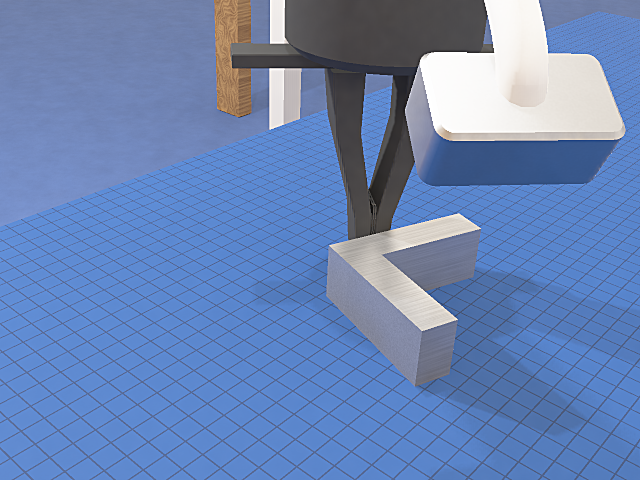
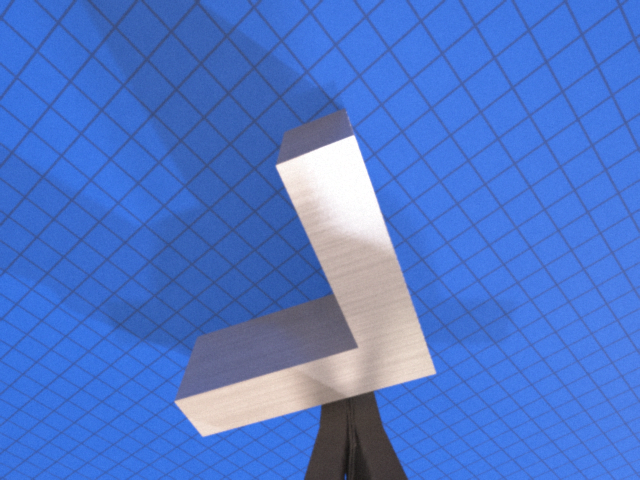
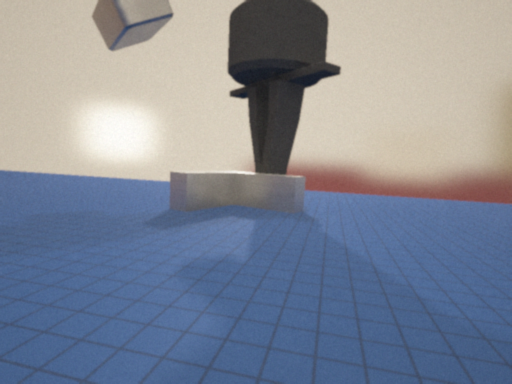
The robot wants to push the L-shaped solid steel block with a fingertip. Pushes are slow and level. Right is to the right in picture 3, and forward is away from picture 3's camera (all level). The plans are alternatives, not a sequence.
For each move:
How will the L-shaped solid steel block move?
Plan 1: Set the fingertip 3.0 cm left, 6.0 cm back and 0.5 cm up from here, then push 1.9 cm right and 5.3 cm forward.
It slides, and turns counterclockwise by about 25° (seen from above).
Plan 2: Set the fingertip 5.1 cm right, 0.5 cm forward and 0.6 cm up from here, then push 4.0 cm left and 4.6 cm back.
It slides, and turns clockwise by about 25° (seen from above).
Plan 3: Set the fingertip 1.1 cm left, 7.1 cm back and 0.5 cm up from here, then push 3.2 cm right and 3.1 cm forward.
It slides, and turns counterclockwise by about 25° (seen from above).
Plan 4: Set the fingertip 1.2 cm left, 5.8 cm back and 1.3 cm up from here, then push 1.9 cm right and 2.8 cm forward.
It slides, and turns counterclockwise by about 30° (seen from above).
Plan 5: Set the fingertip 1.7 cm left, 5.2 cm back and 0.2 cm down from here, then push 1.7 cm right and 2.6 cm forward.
It slides, and turns counterclockwise by about 25° (seen from above).
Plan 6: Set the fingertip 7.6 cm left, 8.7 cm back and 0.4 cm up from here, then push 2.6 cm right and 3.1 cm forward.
It slides along with almost no turn.
